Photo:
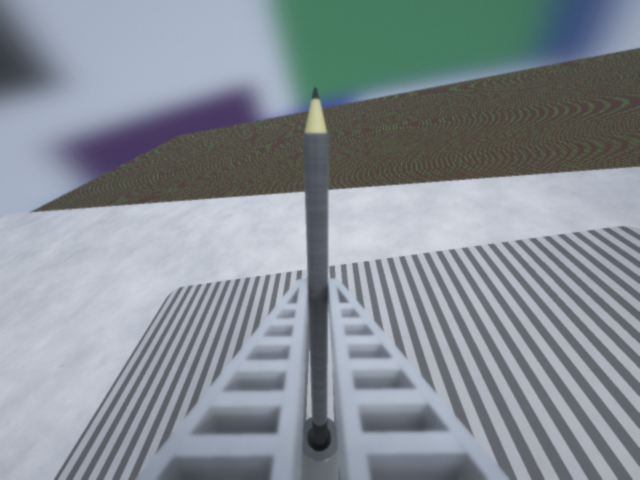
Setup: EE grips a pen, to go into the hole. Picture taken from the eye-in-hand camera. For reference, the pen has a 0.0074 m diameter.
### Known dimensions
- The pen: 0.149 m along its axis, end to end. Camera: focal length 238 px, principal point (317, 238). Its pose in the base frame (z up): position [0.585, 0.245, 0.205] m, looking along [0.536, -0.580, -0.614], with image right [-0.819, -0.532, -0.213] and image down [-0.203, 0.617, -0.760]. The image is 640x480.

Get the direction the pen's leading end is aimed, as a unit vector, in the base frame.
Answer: [0.00, 0.35, -0.94]
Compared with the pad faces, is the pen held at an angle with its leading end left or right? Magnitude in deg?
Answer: 0°
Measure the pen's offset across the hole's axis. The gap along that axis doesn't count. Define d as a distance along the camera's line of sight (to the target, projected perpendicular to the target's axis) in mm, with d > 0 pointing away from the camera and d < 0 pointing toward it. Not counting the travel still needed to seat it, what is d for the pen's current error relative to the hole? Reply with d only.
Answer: -2.0
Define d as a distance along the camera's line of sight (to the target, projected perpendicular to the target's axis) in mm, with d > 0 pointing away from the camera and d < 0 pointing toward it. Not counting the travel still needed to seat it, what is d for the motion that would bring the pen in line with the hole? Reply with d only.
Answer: 2.0
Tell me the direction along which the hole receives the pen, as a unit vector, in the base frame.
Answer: [0.00, 0.35, -0.94]
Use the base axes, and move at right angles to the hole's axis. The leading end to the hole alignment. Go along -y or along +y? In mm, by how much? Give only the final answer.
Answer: -y, 1.3 mm
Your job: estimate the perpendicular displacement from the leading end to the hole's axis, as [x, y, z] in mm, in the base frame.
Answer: [1.5, -1.3, -0.5]
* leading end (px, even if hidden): (319, 436)
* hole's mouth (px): (319, 436)
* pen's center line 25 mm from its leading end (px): (319, 403)
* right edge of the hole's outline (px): (330, 436)
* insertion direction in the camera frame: [0.01, 0.93, 0.37]
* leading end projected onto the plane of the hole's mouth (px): (319, 441)
